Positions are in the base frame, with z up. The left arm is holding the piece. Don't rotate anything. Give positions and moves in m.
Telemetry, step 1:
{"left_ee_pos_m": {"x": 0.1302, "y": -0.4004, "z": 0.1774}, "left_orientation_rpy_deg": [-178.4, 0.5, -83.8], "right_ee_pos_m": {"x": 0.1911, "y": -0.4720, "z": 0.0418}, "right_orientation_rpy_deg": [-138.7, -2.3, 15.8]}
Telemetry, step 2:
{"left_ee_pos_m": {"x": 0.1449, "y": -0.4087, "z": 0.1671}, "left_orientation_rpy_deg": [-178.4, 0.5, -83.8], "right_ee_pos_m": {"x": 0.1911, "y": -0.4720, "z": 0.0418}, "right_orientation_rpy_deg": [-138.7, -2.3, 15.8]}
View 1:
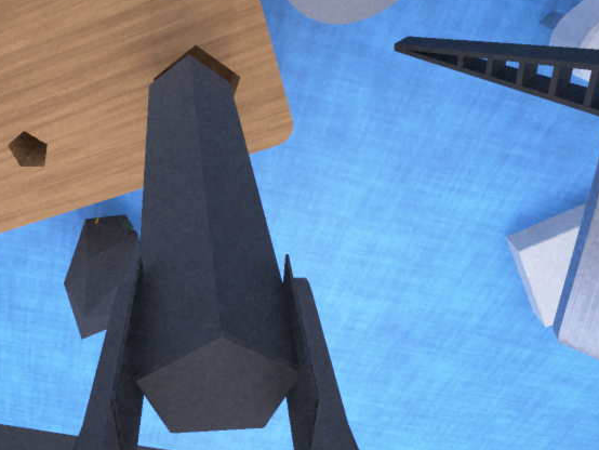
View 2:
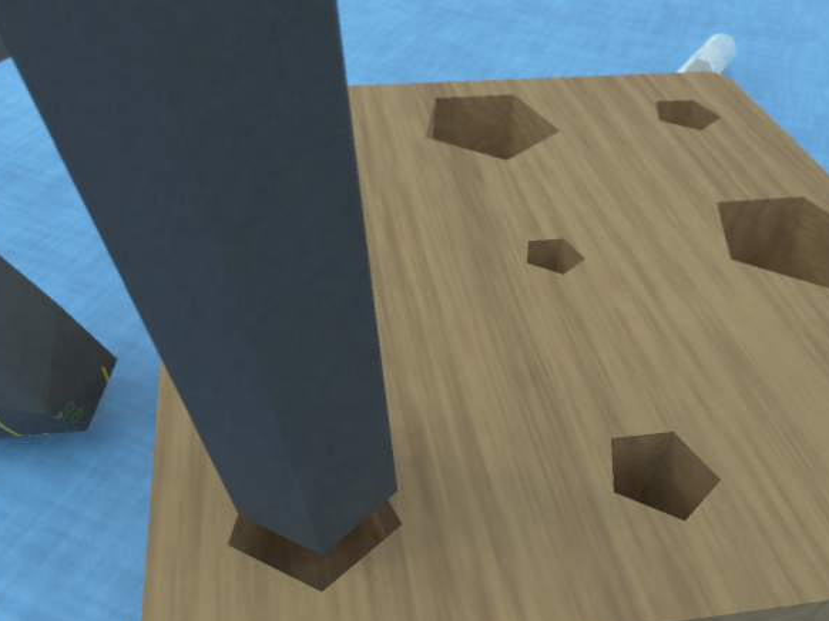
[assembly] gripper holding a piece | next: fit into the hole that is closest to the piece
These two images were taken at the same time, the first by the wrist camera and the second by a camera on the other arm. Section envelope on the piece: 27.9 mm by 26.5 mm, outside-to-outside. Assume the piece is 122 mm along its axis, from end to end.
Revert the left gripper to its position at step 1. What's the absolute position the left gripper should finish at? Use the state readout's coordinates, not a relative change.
{"x": 0.1302, "y": -0.4004, "z": 0.1774}
